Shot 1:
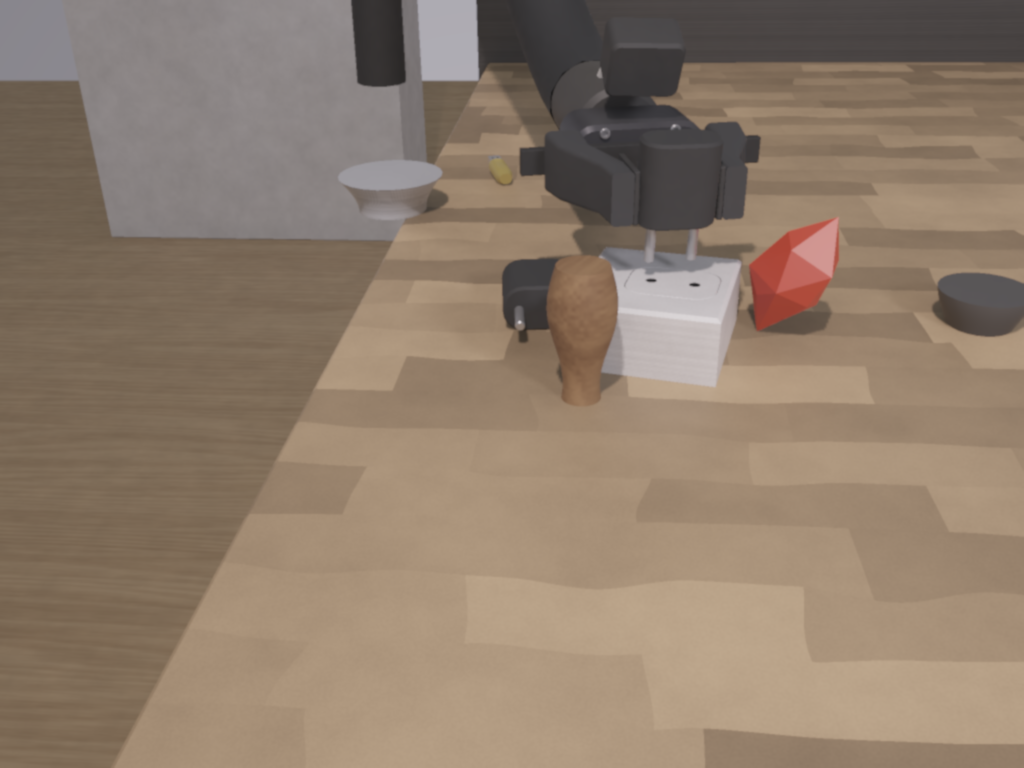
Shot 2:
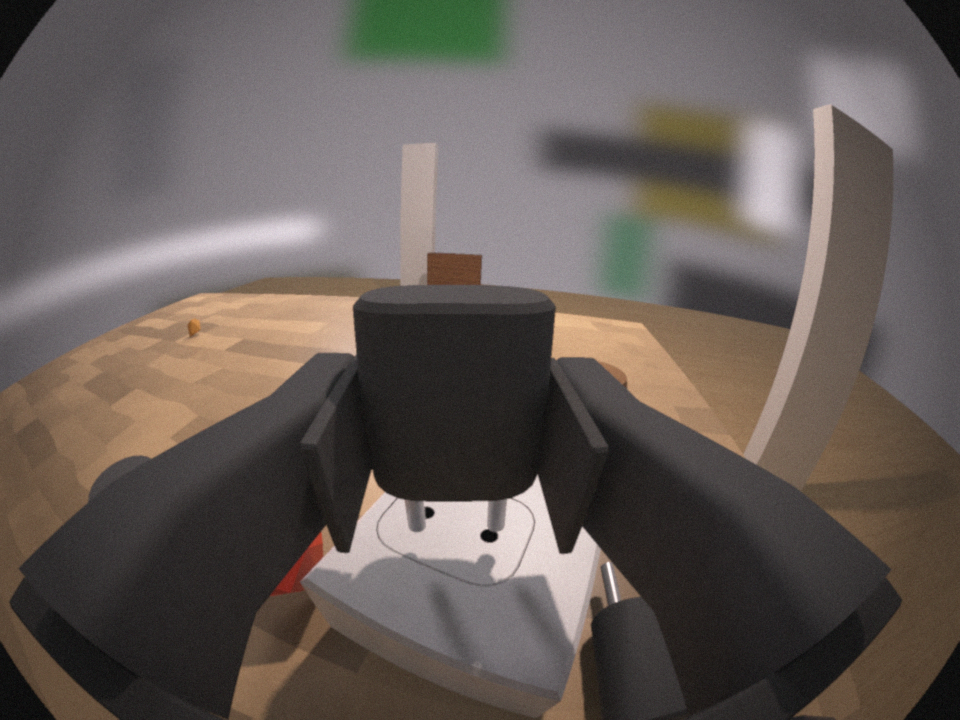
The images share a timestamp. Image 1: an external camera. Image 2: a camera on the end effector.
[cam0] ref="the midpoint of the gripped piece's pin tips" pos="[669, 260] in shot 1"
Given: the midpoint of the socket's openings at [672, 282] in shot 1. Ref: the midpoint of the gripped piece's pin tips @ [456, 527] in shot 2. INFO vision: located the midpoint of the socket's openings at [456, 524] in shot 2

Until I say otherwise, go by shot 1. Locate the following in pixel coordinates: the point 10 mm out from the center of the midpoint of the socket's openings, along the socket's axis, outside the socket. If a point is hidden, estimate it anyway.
[674, 261]

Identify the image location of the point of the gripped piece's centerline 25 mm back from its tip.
[674, 206]

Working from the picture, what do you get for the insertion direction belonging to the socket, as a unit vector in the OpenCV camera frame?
[0.02, 0.88, 0.47]

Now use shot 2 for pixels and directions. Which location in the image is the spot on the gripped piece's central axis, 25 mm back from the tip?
[454, 444]

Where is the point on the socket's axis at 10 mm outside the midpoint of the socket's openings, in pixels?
[456, 500]

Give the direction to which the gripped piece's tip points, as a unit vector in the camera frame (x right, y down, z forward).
[-0.02, 0.94, 0.34]

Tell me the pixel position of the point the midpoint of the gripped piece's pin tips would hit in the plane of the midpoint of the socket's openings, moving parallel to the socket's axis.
[456, 545]

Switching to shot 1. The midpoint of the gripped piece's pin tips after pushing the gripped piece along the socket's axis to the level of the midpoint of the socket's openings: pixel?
[668, 276]

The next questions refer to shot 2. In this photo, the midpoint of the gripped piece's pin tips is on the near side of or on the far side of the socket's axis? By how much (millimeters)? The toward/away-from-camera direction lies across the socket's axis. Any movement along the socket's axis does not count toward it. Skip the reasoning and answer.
7.2 mm to the near side

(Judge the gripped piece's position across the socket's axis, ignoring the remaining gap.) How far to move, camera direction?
7.2 mm away from the camera.

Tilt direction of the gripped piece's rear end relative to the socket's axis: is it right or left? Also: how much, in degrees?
1 degree left

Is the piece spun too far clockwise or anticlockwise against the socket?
anticlockwise

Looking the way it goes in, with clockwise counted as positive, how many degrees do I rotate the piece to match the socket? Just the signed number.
+26

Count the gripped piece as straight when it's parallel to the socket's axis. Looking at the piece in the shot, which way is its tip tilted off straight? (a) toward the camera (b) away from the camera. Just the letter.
a

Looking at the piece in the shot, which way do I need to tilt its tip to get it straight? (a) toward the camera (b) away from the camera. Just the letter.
b
